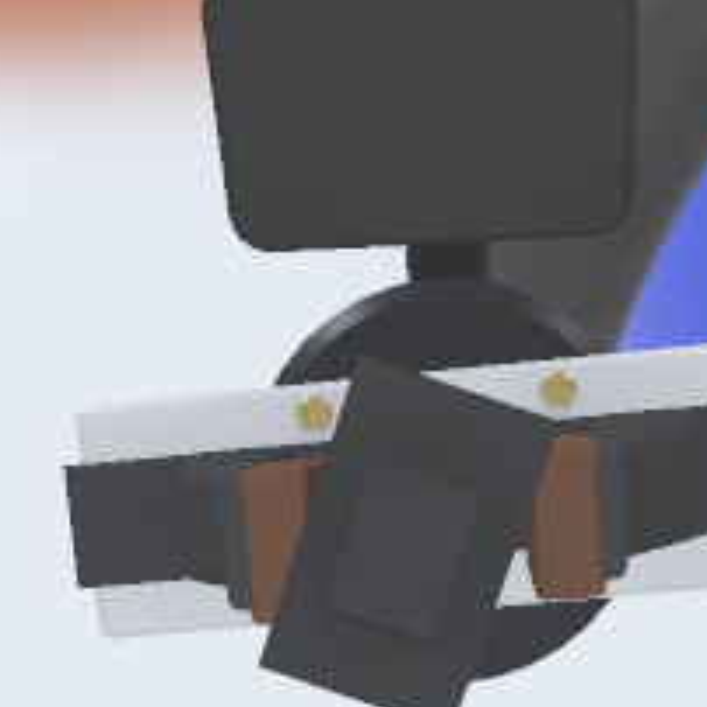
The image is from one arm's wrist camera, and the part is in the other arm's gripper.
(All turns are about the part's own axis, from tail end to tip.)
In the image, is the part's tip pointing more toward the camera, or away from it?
Toward
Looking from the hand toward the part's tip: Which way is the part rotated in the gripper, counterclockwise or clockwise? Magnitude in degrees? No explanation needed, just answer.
Counterclockwise, 24 deg
